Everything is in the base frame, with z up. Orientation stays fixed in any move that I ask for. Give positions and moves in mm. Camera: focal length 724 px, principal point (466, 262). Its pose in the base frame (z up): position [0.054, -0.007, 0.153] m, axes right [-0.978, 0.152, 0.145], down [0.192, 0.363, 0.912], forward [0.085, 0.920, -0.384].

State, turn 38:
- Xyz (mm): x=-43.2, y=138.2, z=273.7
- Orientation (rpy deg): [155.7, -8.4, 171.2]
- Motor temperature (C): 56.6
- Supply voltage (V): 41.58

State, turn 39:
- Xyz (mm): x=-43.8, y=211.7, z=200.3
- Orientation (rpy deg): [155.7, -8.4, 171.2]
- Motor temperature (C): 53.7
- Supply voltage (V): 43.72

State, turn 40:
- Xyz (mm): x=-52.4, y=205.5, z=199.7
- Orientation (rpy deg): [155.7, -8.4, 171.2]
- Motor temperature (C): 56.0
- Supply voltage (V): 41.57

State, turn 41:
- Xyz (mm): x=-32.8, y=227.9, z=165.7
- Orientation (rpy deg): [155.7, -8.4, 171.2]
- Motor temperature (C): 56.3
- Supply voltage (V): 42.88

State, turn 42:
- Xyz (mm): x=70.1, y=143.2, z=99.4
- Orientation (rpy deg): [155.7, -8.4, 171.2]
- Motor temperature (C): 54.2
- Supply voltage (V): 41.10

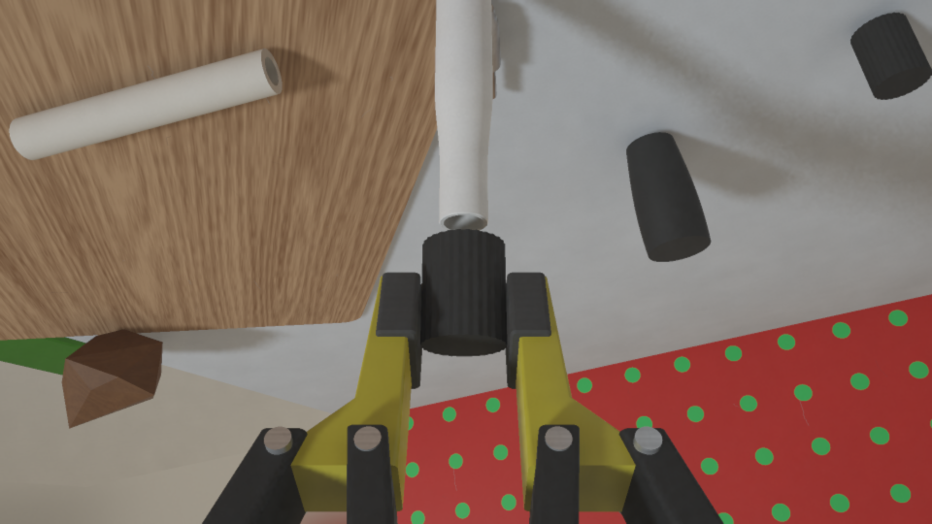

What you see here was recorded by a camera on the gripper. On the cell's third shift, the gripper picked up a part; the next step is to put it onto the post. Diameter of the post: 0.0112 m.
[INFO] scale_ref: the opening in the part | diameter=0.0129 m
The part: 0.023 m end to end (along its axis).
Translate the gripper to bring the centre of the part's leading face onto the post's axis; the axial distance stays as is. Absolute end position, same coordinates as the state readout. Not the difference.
x=70.1, y=142.5, z=99.4
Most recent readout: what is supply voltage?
41.10 V
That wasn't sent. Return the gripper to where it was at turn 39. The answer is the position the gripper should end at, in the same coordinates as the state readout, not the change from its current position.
x=-43.8, y=211.7, z=200.3
